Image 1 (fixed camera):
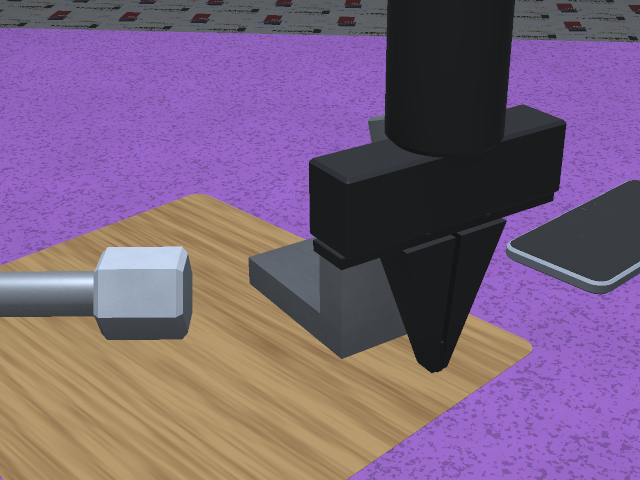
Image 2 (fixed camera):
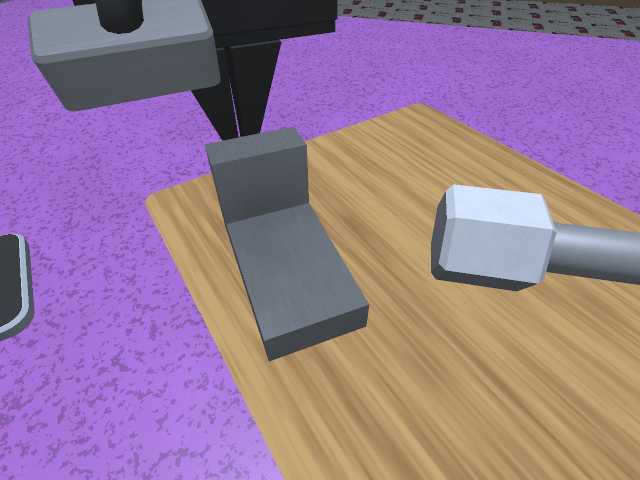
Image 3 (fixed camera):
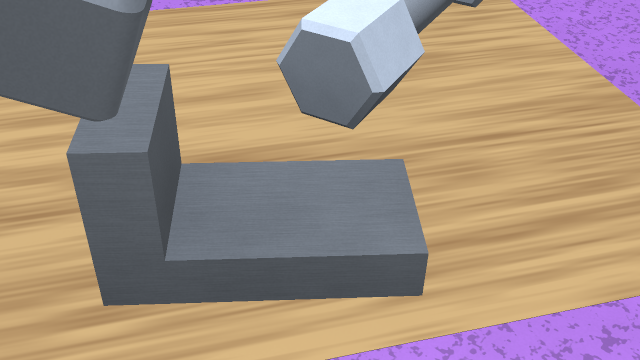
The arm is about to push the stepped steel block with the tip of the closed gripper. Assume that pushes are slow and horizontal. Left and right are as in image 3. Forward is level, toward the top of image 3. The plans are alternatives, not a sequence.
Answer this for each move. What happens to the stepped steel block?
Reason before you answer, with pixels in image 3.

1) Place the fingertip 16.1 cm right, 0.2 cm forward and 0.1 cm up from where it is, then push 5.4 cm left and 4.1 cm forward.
Center of mass: (226, 207)
Path: (491, 227) to (317, 150)
Looking along the push, its line passes 4.8 cm right of the center of mass.
Pushing on the right turns it counterclockwise.
Answer: It slides, and turns counterclockwise by about 30° (seen from above).

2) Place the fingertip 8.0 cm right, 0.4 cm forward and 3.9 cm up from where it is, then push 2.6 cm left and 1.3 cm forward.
Center of mass: (226, 207)
Path: (224, 117) to (140, 92)
The line of the push goes through the center of mass.
That leaves almost no lever to turn it.
Answer: It slides along with almost no turn.

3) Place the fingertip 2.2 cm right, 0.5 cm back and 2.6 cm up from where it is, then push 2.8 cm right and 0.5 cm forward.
Center of mass: (226, 207)
Path: (14, 170) to (118, 161)
Looking along the push, its line passes 0.1 cm left of the center of mass.
That leaves almost no lever to turn it.
Answer: It slides along with almost no turn.

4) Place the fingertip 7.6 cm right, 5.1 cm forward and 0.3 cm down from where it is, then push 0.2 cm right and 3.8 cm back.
Center of mass: (226, 207)
Path: (233, 145) to (228, 210)
The line of the push goes through the center of mass.
That leaves almost no lever to turn it.
Answer: It slides along with almost no turn.

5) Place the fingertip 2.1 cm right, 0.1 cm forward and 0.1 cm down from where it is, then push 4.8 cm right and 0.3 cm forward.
Center of mass: (226, 207)
Path: (41, 229) to (198, 224)
Looking along the push, its line passes 0.1 cm left of the center of mass.
That leaves almost no lever to turn it.
Answer: It slides along with almost no turn.

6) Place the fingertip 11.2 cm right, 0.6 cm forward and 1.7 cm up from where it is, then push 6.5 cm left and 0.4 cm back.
Center of mass: (226, 207)
Path: (335, 175) to (114, 179)
The line of the push goes through the center of mass.
That leaves almost no lever to turn it.
Answer: It slides along with almost no turn.
